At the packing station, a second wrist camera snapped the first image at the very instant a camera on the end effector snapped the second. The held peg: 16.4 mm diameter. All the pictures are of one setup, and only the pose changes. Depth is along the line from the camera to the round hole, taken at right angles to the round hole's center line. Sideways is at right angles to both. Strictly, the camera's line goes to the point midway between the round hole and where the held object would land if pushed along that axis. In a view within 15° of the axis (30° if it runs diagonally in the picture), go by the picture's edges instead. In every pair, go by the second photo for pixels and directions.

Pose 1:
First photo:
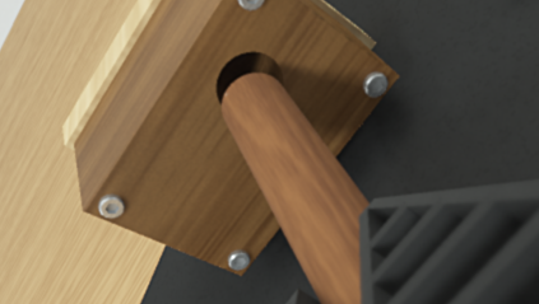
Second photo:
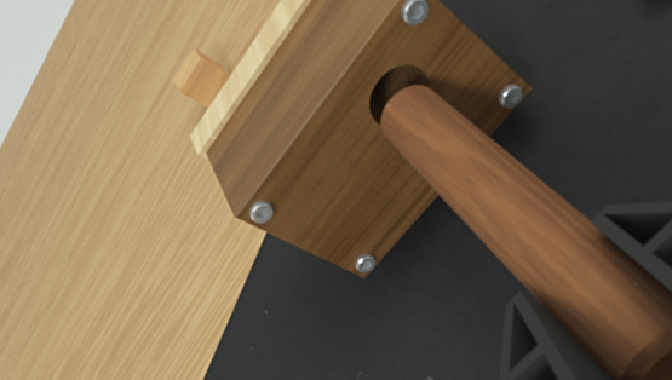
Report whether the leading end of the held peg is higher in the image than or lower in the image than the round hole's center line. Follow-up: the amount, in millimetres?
Lower, 1.6 mm
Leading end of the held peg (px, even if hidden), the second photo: (406, 112)

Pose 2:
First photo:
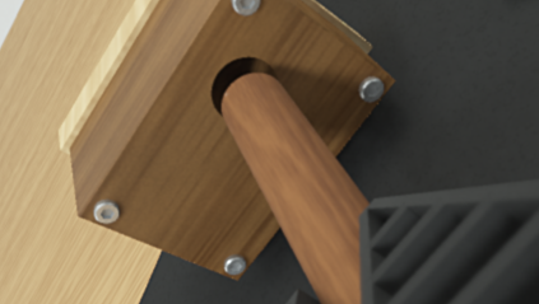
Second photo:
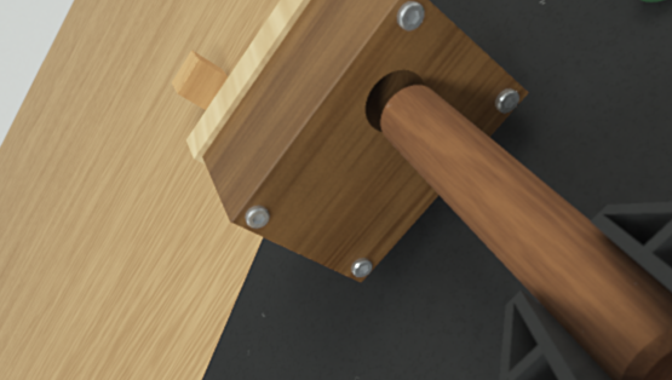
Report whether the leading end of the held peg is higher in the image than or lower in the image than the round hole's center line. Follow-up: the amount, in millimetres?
0.0 mm
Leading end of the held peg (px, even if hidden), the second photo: (406, 112)

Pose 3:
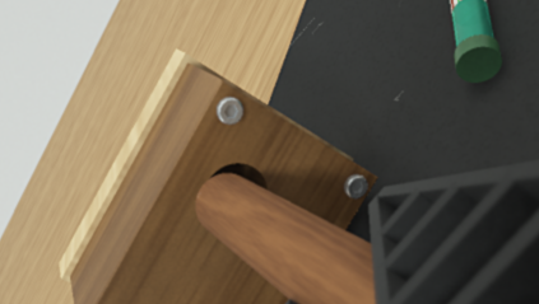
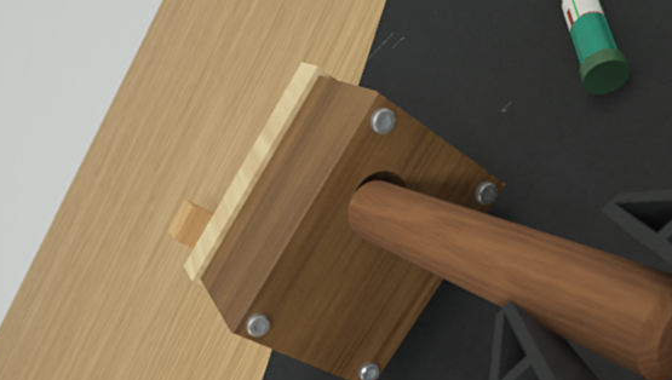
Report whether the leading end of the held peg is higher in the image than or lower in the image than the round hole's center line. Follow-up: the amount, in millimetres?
Lower, 3.1 mm
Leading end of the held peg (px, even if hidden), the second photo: (370, 208)

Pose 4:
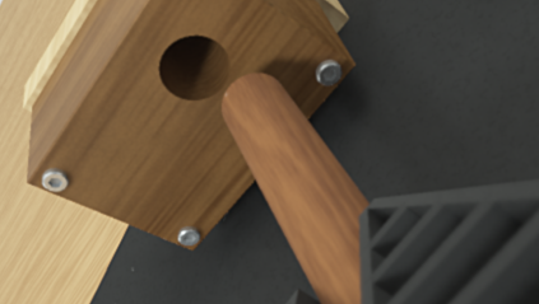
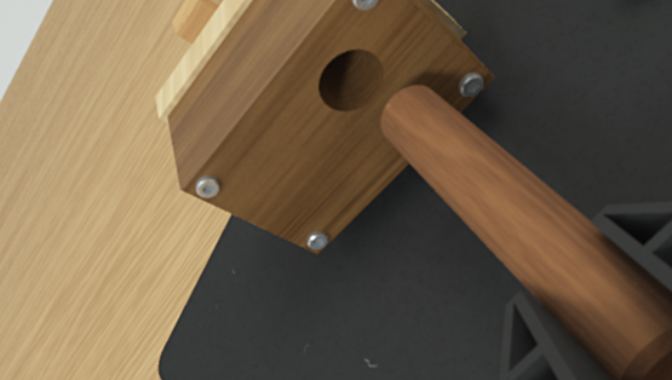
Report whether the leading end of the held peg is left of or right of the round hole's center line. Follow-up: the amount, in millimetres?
Right, 7.6 mm
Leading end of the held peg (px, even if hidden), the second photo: (406, 112)

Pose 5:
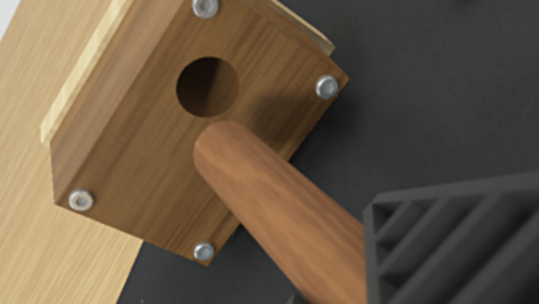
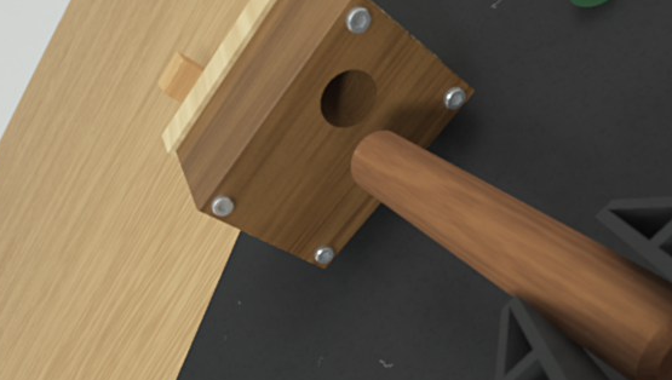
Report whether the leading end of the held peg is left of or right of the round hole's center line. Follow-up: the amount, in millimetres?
Left, 5.5 mm
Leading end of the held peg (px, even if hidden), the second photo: (374, 158)

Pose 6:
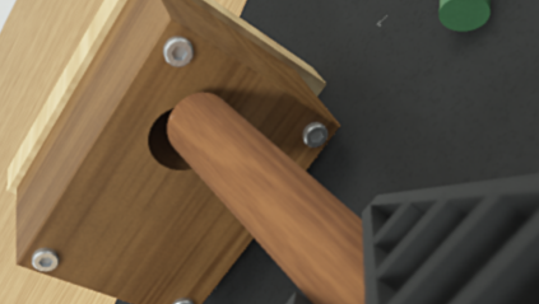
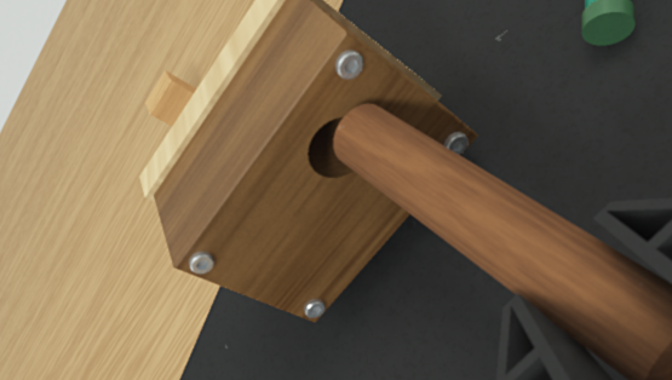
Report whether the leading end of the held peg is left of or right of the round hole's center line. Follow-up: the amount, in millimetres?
Right, 5.9 mm
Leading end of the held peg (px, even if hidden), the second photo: (356, 132)
